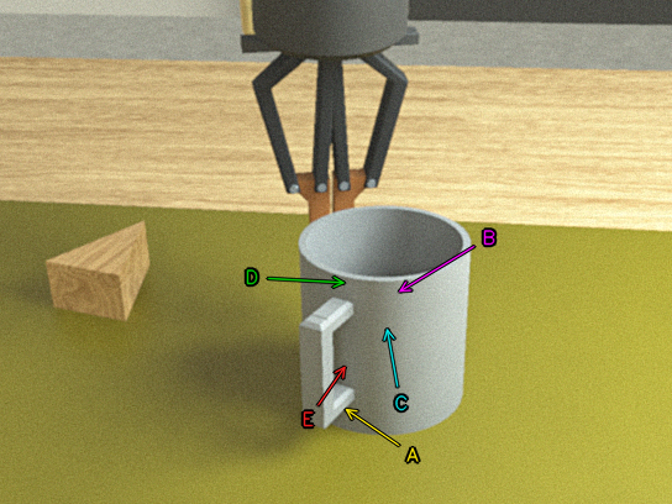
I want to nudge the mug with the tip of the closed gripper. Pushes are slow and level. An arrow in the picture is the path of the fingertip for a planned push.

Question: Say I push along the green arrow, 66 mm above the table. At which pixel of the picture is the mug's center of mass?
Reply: [378, 334]

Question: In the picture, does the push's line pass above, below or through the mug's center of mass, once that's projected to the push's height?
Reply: Through it

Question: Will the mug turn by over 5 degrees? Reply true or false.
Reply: false
